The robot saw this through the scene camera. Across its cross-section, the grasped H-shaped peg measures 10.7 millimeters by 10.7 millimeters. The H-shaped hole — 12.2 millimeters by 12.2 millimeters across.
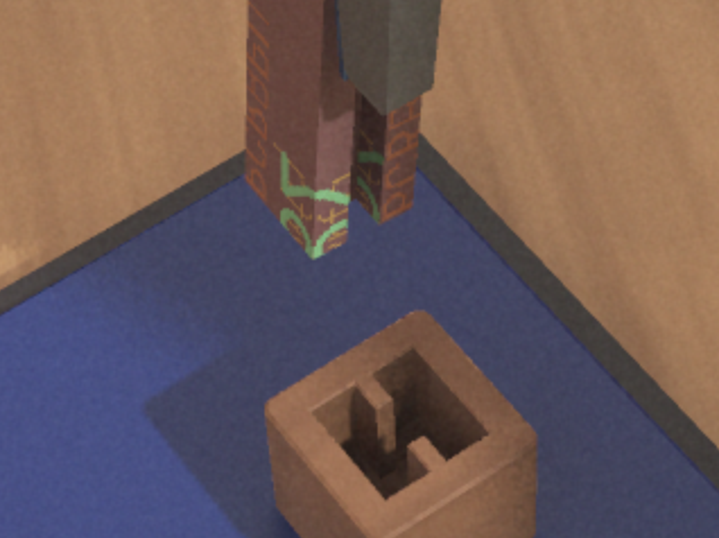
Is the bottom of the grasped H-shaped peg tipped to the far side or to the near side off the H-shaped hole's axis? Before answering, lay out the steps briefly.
If it were straight, the grasped H-shaped peg would be seen about 37° from end-on
It's seen about 40° from end-on
Its tail end leans 40 - 37 = 3° to the far side, so its bottom points to the near side
Final answer: Near side

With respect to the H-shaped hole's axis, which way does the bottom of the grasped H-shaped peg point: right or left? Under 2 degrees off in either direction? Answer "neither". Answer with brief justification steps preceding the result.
Bottom at (328, 194)
20 mm back along its center line: (336, 41)
If it were straight, that would be at (316, 49)
The difference has a component of 19.8 px right
At about 11.98 px/mm, that's 19.8 / 11.98 = 1.7 mm
Its tail end leans asin(1.7 / 20) = 5° that way, so its bottom points left
Final answer: Left

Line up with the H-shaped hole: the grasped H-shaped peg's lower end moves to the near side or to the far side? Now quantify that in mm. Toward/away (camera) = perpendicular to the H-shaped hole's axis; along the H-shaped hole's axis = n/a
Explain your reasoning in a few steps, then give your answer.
Bottom at (328, 194), H-shaped hole at (399, 421)
Gap along the axis ≈ 28.2 mm
Pushed straight in, it lands at (342, 369)
Its miss has a component of 55.2 px to the far side
Scale that way ≈ 8.74 px/mm
Offset = 55.2 / 8.74 = 6.3 mm
Final answer: 6.3 mm to the near side

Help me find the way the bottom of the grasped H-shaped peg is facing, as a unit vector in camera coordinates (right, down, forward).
[-0.04, 0.66, 0.75]

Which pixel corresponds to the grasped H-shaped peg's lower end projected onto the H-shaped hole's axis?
(390, 247)

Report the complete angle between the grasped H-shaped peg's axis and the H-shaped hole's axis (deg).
5
